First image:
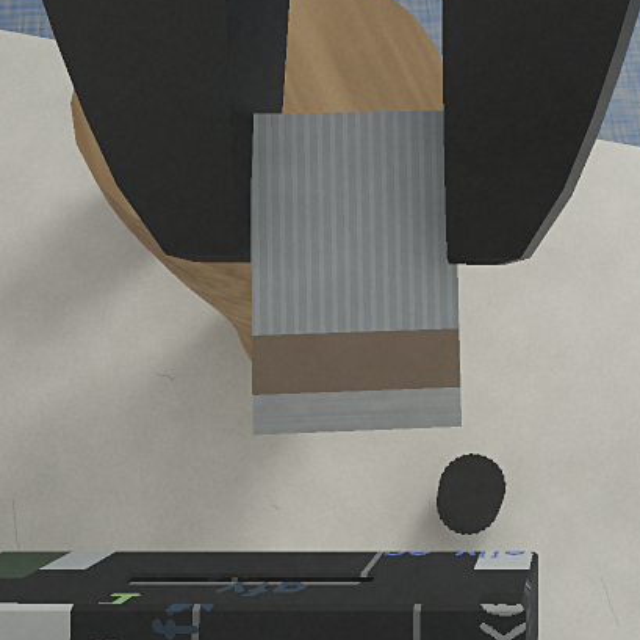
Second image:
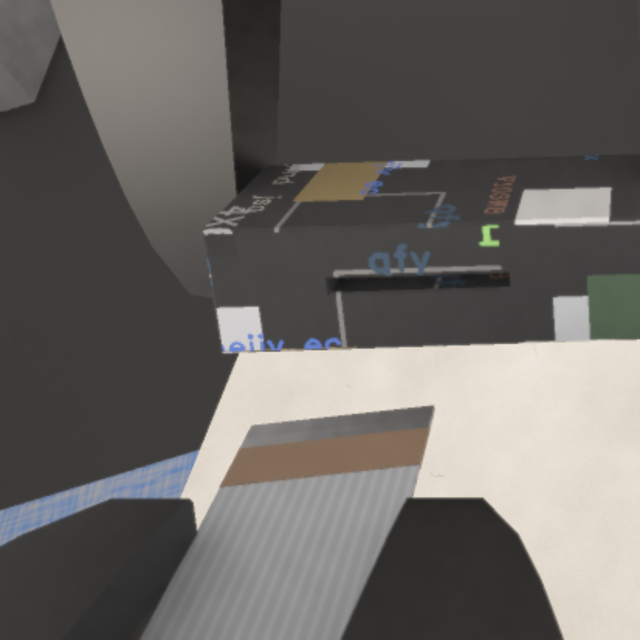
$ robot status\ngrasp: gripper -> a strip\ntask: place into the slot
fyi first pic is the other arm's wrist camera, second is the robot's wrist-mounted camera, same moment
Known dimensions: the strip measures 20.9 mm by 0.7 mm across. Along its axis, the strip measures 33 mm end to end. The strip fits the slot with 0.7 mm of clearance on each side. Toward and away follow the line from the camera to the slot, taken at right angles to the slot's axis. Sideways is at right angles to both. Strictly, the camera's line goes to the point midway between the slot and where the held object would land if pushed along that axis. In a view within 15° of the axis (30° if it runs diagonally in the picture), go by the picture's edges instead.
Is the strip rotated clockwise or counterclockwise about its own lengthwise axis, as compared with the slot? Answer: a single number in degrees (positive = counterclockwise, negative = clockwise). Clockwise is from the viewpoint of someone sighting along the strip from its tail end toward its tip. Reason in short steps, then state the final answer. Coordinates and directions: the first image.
Across its tip, its midline runs from [255, 434] to [459, 426]
Matched to the slot, that would run from [258, 433] to [458, 427]
So it's rolled about 4° counterclockwise
Final answer: 4
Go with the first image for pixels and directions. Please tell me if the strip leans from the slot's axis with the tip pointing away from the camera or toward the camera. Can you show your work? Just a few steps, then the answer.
Tip at [358, 430]
30 mm back along its center line: [353, 138]
If it were straight, that would be at [360, 136]
The difference has a component of 1.9 px away from the camera
At about 1.33 px/mm, that's 1.9 / 1.33 = 1.4 mm
Its tail end leans asin(1.4 / 30) = 3° that way, so its tip points toward the camera
Final answer: Toward
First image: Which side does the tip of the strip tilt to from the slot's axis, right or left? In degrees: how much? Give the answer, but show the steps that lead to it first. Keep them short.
Tip at [358, 430]
30 mm back along its center line: [353, 138]
If it were straight, that would be at [360, 136]
The difference has a component of 6.1 px left
At about 9.94 px/mm, that's 6.1 / 9.94 = 0.6 mm
Its tail end leans asin(0.6 / 30) = 1° that way, so its tip points right
Final answer: Right, 1 degree
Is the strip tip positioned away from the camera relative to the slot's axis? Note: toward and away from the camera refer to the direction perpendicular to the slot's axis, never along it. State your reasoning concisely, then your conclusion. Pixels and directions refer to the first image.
The first image: tip at [358, 430], slot at [250, 577]
The second image: tip at [343, 417], slot at [419, 283]
Let g be the gap along the axis, d the offset away from the first image's camera, and s the offset to the right in the first image
s ≈ 9.9 mm
In the first image it looks 13.3 mm out along the axis: 0.96 g + 0.27 d - 0.01 s = 13.3
In the second image it looks -1.6 mm across the axis (right is positive): 0.68 d - 0.73 s = -1.6
Solving: g = 11.6 mm, d = 8.3 mm
Final answer: Yes
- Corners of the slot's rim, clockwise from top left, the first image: [123, 580], [133, 573], [374, 573], [369, 580]
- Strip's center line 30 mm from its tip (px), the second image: [257, 638]
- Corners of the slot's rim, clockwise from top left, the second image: [327, 279], [509, 273], [510, 287], [329, 293]
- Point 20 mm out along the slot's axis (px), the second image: [378, 373]
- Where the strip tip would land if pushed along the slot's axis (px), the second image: [369, 362]
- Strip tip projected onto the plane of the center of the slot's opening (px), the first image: [357, 545]
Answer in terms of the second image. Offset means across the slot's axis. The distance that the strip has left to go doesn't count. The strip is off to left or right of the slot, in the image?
Left
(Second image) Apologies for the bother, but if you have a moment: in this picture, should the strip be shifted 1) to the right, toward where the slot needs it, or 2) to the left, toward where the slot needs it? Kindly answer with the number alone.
1
